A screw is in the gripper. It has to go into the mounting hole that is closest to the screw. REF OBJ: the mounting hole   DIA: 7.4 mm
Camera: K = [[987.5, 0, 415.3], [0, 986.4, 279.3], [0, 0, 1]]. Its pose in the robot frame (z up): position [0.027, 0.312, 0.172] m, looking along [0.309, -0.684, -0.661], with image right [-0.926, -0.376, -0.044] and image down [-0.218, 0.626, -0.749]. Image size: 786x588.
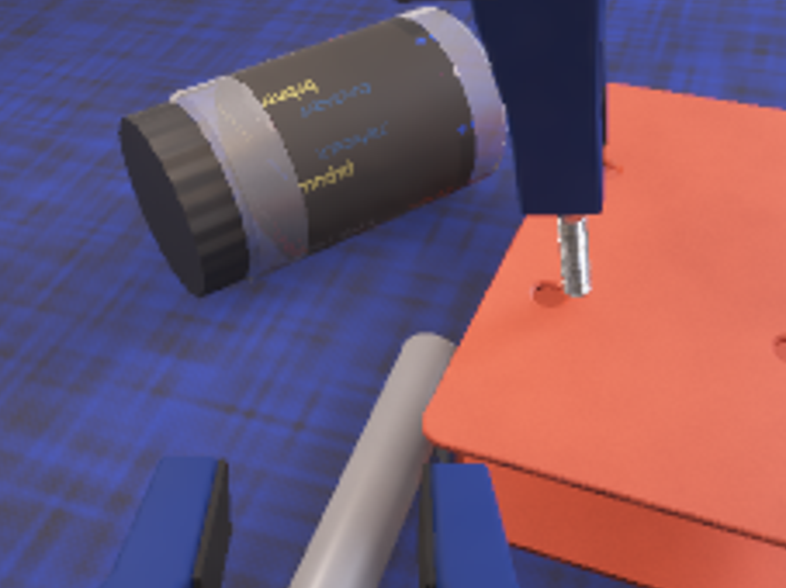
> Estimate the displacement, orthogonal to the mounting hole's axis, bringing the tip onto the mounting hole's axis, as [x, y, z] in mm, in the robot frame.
[5.6, 0.9, 0.0]

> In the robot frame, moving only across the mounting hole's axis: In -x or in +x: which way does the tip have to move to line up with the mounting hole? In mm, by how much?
5.6 mm +x

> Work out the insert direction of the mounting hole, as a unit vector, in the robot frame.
[0.00, 0.00, -1.00]

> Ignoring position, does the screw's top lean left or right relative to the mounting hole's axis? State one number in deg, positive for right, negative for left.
-6

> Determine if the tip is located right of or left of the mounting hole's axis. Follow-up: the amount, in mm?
5.6 mm right

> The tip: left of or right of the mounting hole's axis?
right

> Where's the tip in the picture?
(576, 288)

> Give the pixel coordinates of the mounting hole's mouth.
(549, 293)

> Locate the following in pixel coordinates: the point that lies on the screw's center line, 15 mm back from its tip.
(573, 236)

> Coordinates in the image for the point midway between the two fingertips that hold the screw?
(565, 164)

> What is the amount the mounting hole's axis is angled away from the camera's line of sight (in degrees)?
48

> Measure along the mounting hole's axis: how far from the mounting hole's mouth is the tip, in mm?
2.3 mm

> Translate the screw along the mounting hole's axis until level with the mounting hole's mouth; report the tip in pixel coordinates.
(576, 296)
